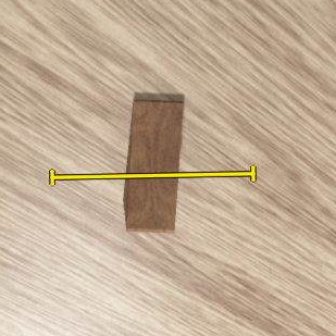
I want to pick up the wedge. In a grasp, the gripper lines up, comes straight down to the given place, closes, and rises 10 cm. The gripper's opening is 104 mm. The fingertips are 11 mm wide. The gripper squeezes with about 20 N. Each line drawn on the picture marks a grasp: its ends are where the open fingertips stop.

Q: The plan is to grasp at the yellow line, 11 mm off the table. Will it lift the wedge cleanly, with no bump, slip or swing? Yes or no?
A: Yes
